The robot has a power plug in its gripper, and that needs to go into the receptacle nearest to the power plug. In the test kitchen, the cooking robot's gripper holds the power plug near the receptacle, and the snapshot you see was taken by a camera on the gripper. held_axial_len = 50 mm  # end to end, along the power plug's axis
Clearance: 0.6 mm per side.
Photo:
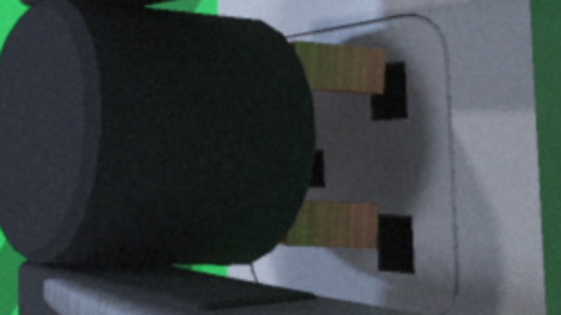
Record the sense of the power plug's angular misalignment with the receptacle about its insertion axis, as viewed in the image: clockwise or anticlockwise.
clockwise

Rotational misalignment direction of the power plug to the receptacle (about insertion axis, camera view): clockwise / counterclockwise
clockwise

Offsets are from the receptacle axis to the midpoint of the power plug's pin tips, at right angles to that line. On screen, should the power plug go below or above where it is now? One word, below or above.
below

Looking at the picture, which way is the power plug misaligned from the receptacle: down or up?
Up

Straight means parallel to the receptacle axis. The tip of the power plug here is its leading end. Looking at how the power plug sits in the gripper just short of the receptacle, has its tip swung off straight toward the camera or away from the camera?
Its tip has swung 8° toward the camera.

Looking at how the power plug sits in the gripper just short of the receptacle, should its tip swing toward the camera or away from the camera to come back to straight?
Its tip should swing 8° away from the camera.

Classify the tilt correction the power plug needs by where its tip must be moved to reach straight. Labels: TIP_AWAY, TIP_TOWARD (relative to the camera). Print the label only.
TIP_AWAY

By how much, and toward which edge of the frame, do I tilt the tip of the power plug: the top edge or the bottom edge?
4° toward the top edge
